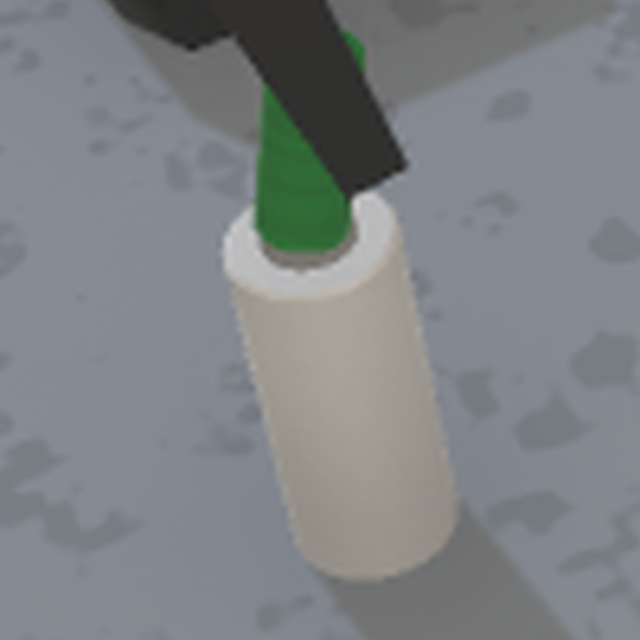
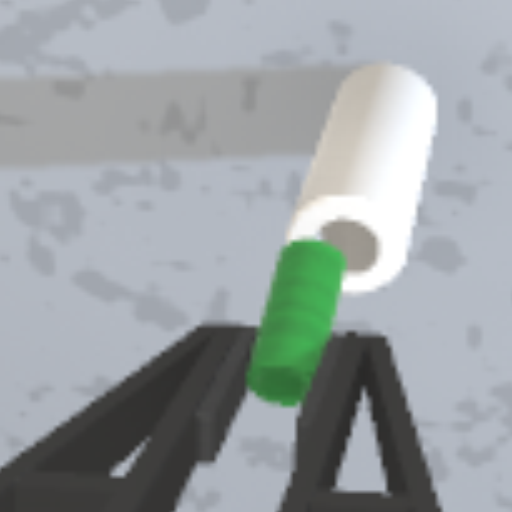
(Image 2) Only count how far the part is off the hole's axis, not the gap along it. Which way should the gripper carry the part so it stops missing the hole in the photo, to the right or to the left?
It should carry it to the right.

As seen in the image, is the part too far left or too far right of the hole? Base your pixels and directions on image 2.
Too far left

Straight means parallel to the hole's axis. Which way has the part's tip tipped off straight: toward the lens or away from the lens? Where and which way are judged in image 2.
Toward the lens, by 13°.
